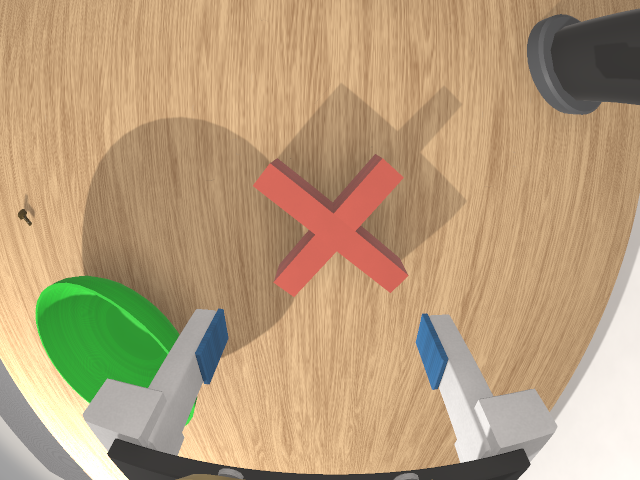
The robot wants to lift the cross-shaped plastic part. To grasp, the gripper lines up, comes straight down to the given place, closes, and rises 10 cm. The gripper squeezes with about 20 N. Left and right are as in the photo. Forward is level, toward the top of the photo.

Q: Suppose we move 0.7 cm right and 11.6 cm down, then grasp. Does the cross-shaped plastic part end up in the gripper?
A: Yes.
